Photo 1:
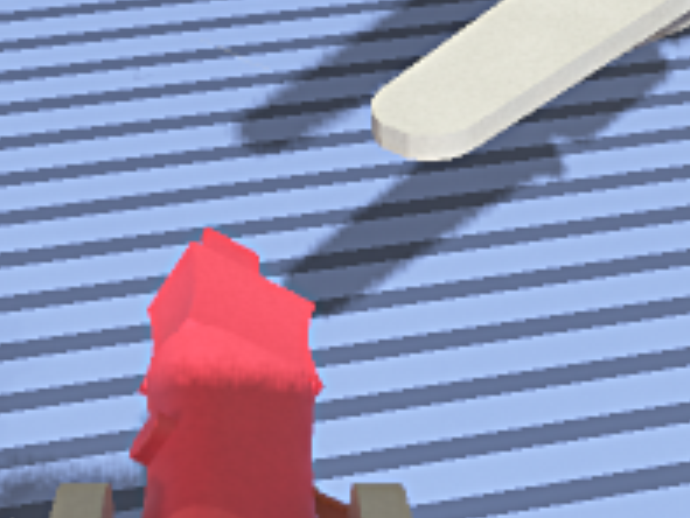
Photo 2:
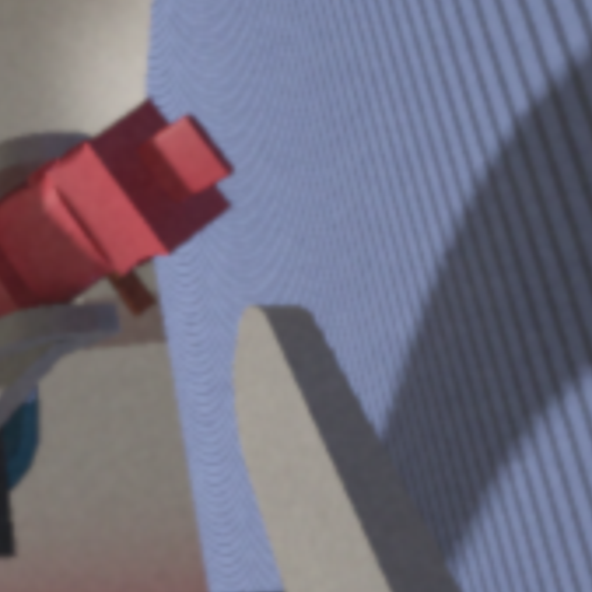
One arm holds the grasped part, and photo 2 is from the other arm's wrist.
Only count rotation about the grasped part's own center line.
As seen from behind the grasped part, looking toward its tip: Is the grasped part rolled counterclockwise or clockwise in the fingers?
clockwise

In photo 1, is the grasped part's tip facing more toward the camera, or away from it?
away

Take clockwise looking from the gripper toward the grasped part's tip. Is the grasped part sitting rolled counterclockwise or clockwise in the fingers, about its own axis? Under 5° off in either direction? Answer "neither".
clockwise

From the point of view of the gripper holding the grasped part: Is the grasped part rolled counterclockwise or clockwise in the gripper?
clockwise

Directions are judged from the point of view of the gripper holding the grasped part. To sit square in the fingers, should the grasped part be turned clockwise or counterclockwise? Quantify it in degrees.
31° counterclockwise
